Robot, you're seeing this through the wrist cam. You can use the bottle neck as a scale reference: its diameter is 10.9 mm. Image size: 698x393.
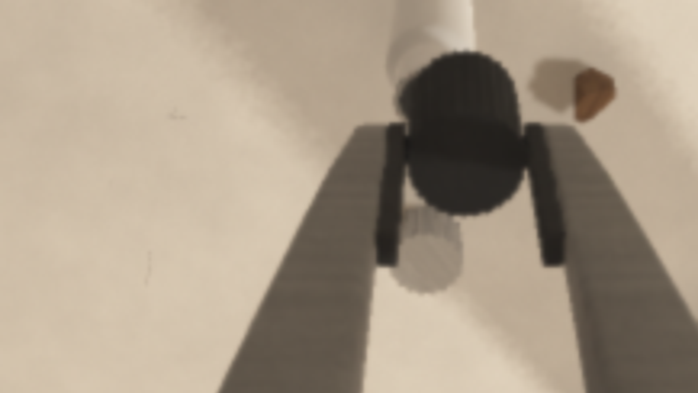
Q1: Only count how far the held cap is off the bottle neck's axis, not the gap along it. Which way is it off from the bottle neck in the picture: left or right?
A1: Right
